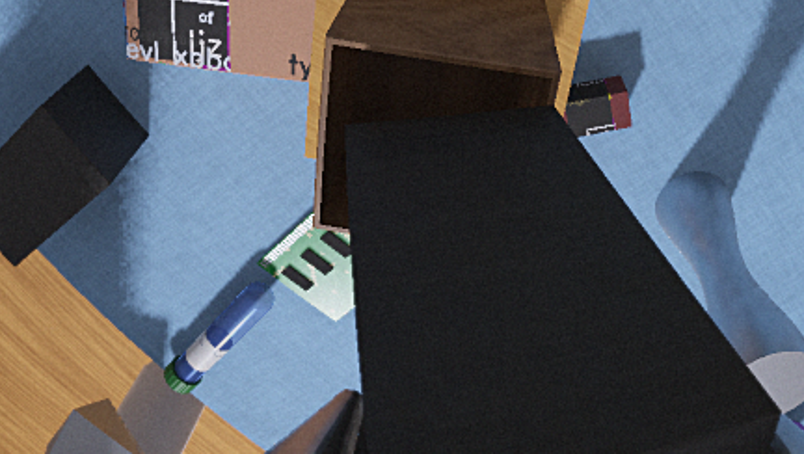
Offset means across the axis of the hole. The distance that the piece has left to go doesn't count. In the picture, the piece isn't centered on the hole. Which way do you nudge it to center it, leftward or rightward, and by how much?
Leftward, 6.1 mm
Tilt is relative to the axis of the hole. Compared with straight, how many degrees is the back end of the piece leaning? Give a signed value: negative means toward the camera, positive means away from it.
-5°
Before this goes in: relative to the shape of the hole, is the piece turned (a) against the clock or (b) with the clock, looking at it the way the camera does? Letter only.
a
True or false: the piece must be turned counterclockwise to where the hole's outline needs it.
False
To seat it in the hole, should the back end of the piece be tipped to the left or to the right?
left
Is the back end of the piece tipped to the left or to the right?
right
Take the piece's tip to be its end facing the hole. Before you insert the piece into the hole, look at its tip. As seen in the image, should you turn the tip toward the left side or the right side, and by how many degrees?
The right side, 11 degrees
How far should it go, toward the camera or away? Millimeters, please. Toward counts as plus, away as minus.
+7.1 mm
